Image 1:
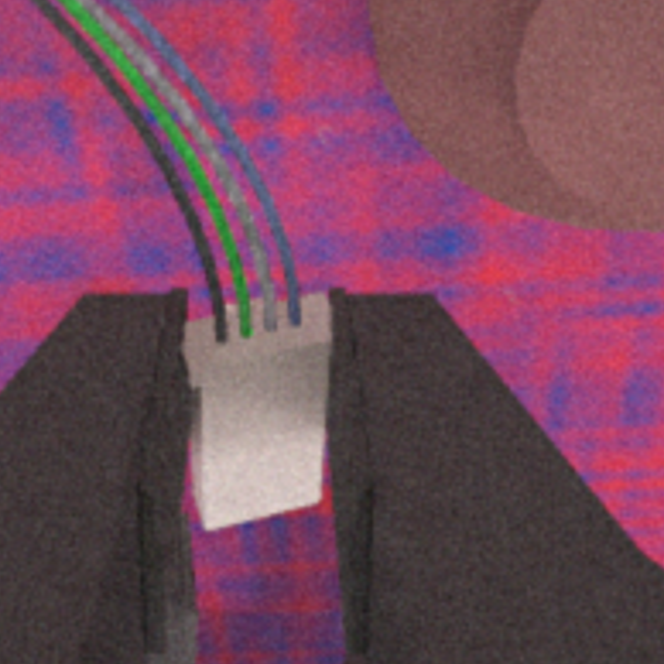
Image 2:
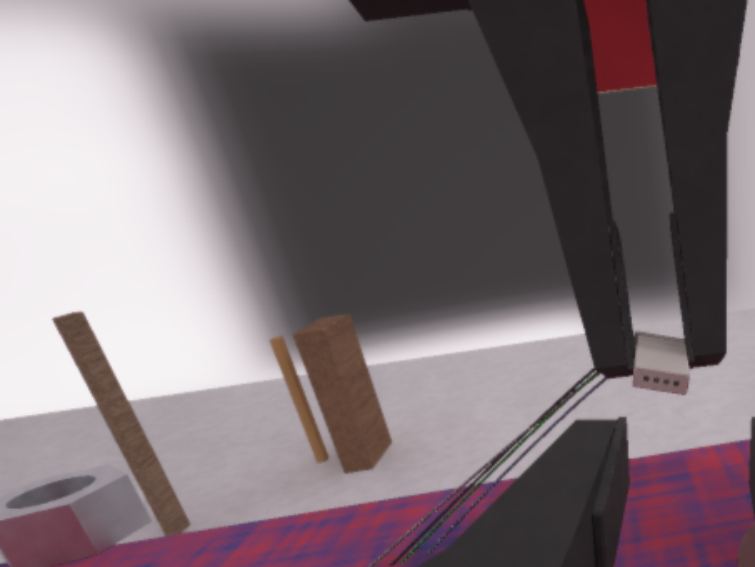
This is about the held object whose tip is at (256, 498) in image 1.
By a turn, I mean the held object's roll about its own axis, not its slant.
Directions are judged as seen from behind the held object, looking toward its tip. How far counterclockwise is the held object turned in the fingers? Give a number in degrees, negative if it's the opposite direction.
17
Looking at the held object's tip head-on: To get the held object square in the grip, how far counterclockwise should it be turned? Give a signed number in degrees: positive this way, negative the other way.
17
